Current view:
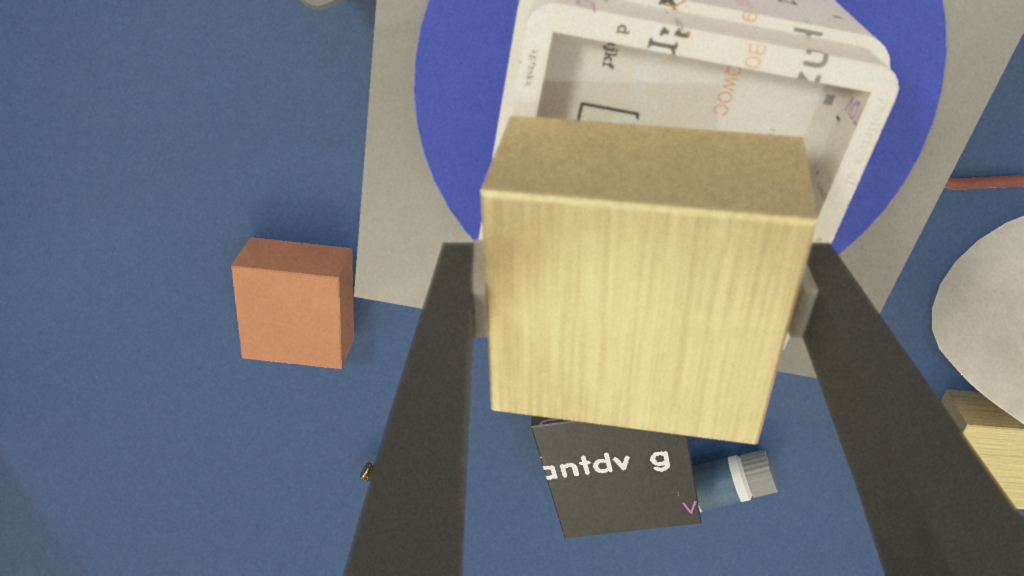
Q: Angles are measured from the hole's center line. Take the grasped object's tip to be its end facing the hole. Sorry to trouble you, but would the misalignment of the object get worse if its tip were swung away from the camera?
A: No
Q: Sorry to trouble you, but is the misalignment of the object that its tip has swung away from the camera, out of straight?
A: No
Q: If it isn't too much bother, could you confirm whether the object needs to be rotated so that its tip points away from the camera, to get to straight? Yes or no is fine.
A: Yes
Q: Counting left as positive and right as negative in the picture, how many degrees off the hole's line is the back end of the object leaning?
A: 8°
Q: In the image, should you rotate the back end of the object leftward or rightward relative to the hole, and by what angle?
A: Rightward, 8°
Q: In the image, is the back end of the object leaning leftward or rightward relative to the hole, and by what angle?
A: Leftward, 8°
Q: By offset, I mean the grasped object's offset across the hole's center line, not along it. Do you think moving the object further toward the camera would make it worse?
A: No
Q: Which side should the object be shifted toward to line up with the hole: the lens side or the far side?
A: the lens side
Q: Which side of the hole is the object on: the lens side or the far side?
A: the far side
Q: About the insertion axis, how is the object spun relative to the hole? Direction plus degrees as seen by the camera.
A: CCW 10°
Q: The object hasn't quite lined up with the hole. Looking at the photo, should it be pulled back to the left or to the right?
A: It should be pulled back to the right.
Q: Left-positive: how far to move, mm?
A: -6.4 mm
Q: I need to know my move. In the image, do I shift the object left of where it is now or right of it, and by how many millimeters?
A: Right of it, 6.4 mm
